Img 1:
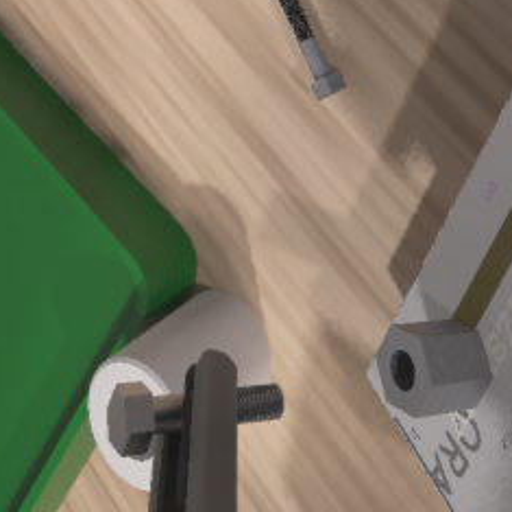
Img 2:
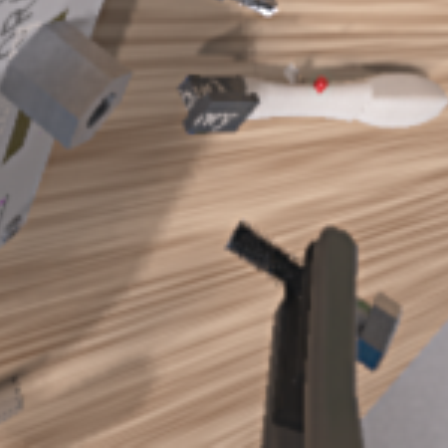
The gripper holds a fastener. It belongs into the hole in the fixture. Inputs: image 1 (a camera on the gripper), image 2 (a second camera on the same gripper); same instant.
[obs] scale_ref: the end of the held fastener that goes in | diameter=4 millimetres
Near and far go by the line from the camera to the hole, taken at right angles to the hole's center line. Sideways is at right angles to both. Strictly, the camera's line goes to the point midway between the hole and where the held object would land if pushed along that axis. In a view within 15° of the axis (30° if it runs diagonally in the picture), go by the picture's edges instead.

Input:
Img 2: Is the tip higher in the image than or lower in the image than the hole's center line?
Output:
lower

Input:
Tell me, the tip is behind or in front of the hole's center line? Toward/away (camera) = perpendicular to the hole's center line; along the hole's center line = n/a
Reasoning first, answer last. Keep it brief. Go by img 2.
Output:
Img 2: tip at (233, 233), hole at (101, 109)
Img 1: tip at (276, 401), hole at (402, 370)
Let g be the gap along the axis, d the offset away from img 2's camera, and s the offset downward in img 2
s ≈ 1.4 mm
In img 2 it looks 21.9 mm out along the axis: 0.96 g + 0.26 d = 21.9
In img 1 it looks 1.5 mm across the axis (down is positive): -0.96 d + 0.29 s = 1.5
Solving: g = 23.1 mm, d = -1.1 mm
Answer: in front

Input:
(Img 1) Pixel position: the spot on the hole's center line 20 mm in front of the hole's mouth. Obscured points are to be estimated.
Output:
(289, 384)

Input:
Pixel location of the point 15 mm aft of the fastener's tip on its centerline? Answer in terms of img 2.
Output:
(340, 306)

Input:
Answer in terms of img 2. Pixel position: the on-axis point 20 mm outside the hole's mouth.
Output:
(222, 207)

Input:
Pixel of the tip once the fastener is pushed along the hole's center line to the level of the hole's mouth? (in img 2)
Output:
(91, 118)

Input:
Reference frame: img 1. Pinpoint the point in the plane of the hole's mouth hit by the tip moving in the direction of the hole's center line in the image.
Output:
(409, 382)
